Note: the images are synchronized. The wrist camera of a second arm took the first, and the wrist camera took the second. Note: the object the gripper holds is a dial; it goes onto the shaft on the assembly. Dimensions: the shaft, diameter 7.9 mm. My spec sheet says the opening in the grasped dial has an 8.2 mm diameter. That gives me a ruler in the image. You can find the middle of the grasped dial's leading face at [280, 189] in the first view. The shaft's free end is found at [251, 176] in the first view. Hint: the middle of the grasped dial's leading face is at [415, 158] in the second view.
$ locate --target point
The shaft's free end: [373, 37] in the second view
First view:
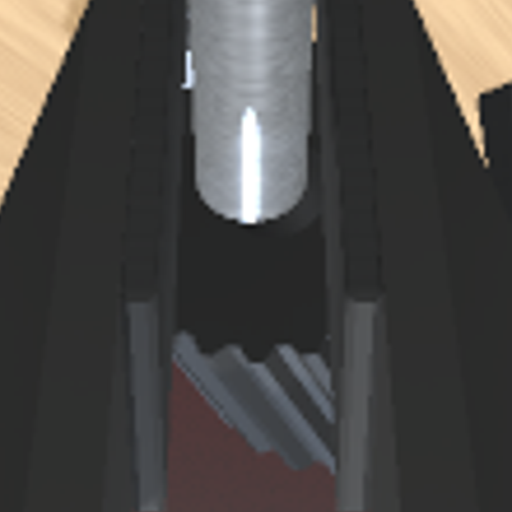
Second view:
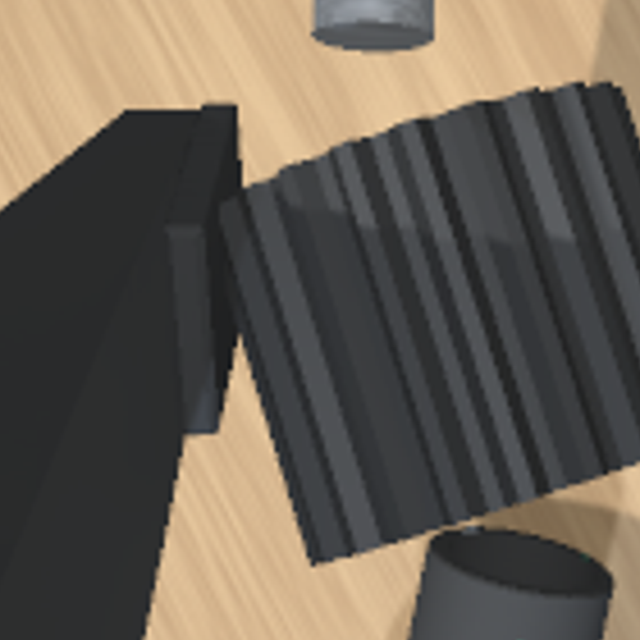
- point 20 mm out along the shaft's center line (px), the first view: [251, 322]
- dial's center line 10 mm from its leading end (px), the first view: [317, 250]
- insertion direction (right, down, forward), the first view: [0.00, -0.69, -0.72]
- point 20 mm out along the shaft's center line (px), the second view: [367, 346]
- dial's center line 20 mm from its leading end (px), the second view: [509, 450]
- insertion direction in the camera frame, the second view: [0.01, -0.99, 0.16]
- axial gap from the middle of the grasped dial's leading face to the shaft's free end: 0.7 cm
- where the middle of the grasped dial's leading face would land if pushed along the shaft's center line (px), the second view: [417, 51]
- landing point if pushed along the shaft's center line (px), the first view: [281, 132]
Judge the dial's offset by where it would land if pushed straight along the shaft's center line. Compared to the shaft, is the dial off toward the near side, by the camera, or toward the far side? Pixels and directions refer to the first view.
Toward the far side, 4 mm.
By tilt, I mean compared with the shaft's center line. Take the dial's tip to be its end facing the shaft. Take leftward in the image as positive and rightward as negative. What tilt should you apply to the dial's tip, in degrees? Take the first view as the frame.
-17.8°
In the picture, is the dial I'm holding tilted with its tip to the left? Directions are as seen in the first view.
Yes
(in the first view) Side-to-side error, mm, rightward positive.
2 mm
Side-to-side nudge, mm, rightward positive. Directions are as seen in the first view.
-2 mm
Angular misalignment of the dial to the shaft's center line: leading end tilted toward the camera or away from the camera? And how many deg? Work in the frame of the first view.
toward, 4.9 degrees
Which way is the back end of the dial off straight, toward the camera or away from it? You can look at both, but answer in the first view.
Away from the camera, by 4.9°.
